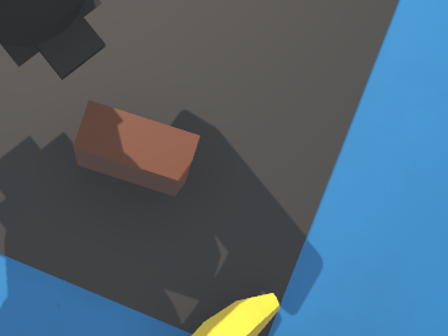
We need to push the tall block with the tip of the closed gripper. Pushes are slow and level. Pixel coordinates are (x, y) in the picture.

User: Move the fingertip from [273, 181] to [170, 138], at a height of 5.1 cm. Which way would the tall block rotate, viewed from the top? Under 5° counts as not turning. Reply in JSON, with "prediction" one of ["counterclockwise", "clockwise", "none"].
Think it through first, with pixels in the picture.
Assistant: In the picture, it goes mostly left.
The center of mass is at [134, 151]. Projected to the push's height, it's at [135, 146].
The push's line passes above the center of mass.
Pushing left, above the center of mass, turns it counterclockwise.
Answer: {"prediction": "counterclockwise"}
